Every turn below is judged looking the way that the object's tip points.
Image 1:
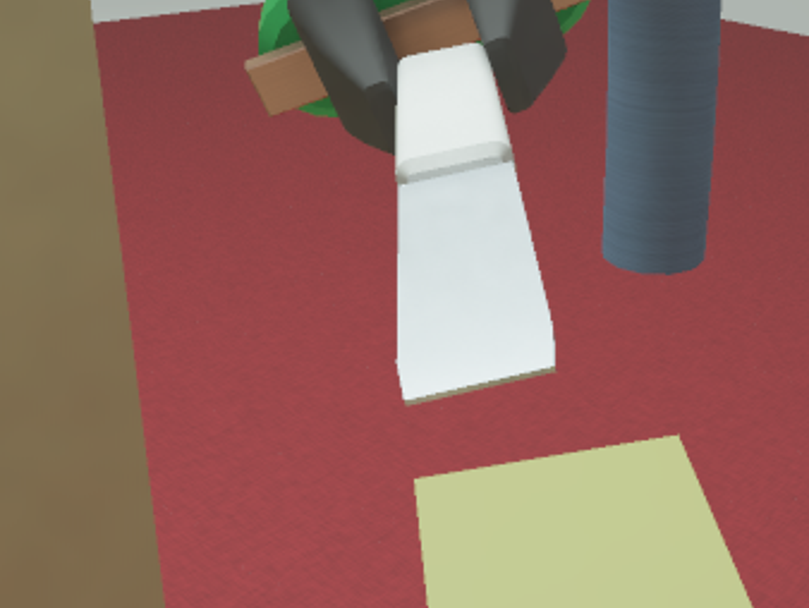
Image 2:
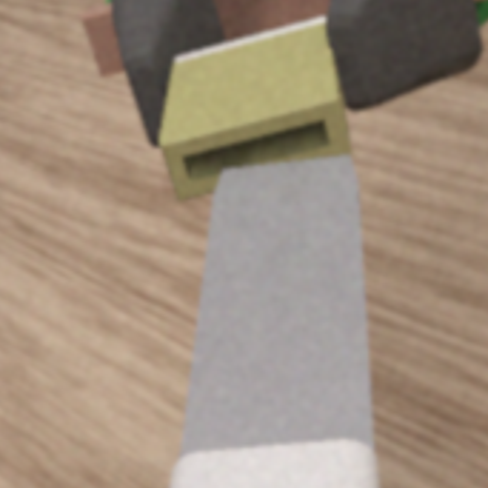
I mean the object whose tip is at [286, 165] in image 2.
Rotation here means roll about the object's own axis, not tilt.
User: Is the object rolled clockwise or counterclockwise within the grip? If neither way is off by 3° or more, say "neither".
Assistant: Counterclockwise
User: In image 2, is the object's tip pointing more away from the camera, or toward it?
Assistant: Away
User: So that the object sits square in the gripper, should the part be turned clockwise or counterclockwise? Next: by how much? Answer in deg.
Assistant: Clockwise, 8°
